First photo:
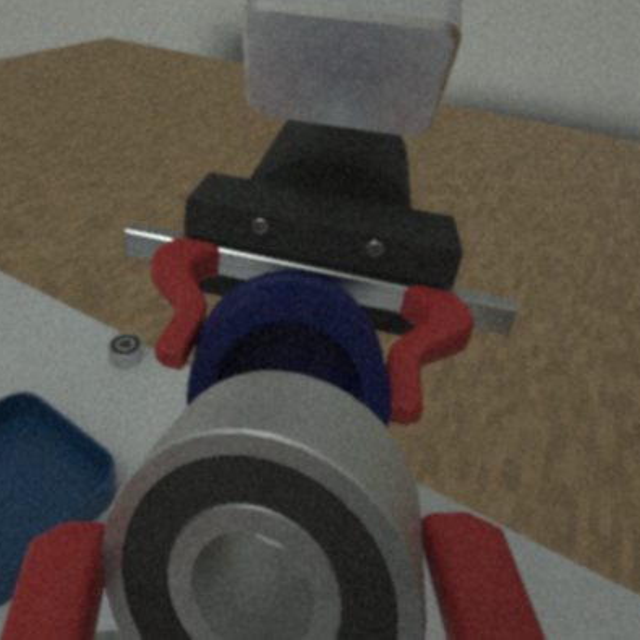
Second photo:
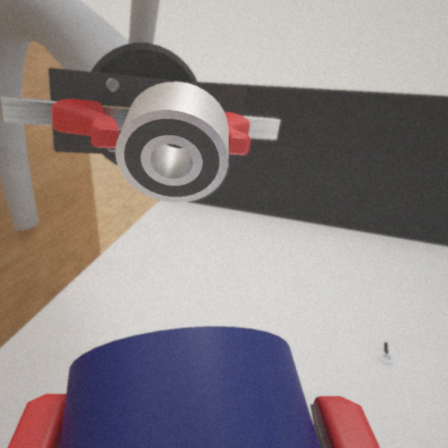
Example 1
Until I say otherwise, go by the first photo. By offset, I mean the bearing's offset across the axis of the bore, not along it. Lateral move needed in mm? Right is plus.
1 mm
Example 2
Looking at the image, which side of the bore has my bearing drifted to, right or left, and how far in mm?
Left, 1 mm
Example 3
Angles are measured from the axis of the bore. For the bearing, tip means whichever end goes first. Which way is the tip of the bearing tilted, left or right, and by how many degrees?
Right, 11.3 degrees
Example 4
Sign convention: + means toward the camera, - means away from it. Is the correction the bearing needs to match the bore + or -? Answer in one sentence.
The correction is -.
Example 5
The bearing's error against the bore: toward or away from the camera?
Toward
